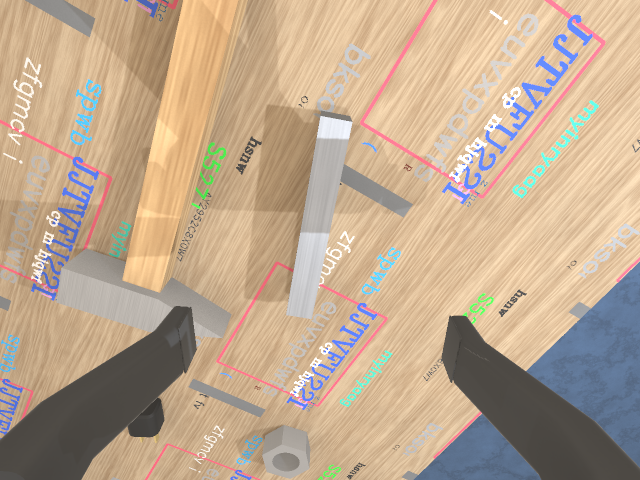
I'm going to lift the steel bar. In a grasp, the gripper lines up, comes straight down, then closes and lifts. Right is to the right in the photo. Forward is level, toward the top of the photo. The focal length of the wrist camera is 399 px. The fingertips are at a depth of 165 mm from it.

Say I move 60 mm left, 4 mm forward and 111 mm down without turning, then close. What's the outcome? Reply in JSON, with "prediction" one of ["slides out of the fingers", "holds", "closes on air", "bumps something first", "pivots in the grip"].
{"prediction": "bumps something first"}
